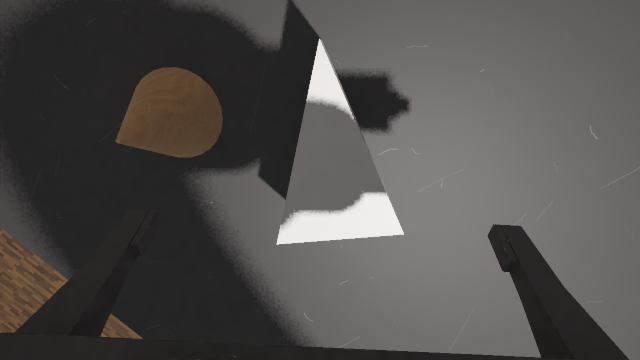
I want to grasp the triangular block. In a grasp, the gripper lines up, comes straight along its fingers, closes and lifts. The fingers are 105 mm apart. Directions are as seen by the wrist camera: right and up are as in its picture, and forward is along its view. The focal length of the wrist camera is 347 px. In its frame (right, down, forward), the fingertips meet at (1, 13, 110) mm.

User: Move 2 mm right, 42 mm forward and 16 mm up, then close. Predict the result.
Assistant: It's held firmly, and lifts cleanly.

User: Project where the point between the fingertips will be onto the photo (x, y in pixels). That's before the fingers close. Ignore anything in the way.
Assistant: (326, 173)

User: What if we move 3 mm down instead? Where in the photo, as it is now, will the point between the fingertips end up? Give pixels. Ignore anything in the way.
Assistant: (323, 232)

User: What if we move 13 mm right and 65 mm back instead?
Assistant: (430, 282)

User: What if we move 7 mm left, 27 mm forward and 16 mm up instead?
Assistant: (305, 173)

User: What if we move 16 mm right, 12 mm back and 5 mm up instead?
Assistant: (380, 209)

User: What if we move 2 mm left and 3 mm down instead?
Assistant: (318, 231)

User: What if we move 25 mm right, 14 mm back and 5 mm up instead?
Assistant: (413, 211)

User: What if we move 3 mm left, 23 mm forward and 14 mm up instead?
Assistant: (314, 179)

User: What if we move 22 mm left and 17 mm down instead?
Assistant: (255, 276)
